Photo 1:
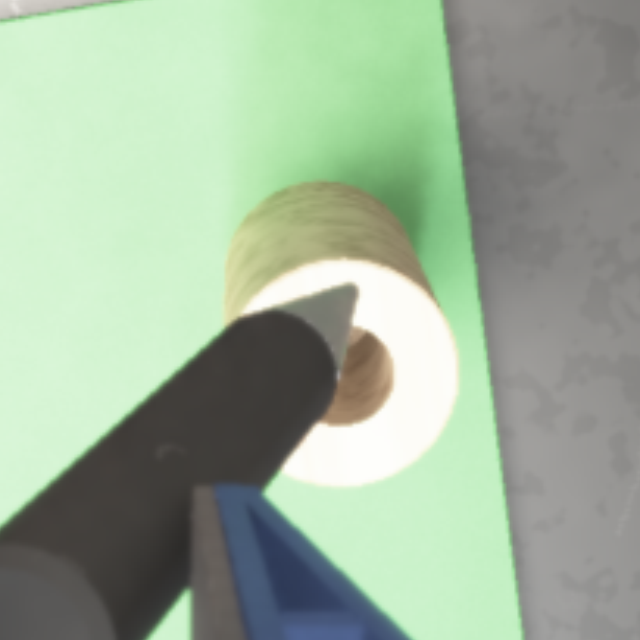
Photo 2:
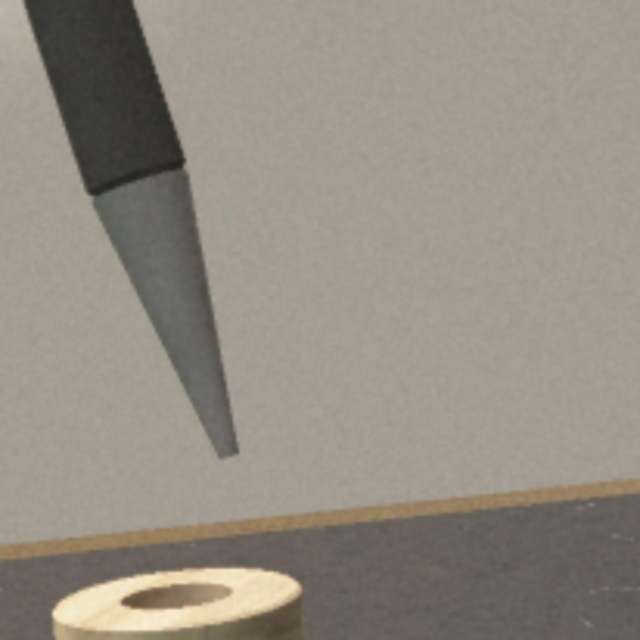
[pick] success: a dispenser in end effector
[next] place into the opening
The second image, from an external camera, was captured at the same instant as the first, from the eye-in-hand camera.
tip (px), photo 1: [350, 291]
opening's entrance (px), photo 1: [341, 375]
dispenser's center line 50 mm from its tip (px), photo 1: [208, 441]
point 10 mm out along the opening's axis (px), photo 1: [347, 403]
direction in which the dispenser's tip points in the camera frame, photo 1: [0.31, -0.24, 0.92]
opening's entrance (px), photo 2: [176, 596]
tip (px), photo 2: [229, 456]
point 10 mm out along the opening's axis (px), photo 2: [167, 499]
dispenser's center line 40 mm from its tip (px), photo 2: [109, 97]
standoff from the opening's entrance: 12.1 mm
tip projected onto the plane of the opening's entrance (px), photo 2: [240, 569]
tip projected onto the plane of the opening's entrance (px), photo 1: [342, 264]
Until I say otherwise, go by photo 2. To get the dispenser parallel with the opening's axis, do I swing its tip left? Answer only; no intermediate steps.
yes
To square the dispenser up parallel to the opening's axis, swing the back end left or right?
right
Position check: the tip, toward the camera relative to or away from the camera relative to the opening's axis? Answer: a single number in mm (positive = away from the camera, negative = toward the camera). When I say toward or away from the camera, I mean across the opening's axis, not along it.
10.1
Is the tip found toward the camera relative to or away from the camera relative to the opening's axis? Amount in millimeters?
away, 10.1 mm
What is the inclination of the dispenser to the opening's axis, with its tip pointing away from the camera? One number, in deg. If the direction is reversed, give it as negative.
-9
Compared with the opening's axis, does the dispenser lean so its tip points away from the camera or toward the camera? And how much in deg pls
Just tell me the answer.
toward, 9°
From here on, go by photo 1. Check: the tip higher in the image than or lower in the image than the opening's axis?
higher
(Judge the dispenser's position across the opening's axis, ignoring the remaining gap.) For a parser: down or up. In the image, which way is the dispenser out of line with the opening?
up
